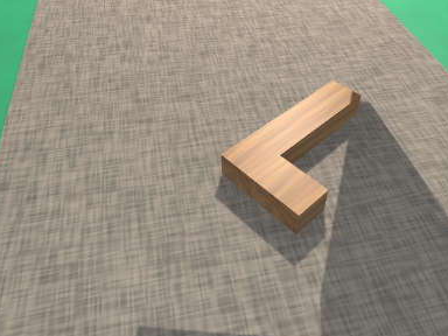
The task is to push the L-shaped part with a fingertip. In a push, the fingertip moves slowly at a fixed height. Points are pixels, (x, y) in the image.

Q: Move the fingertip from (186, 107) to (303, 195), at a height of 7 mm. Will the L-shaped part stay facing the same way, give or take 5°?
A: No.
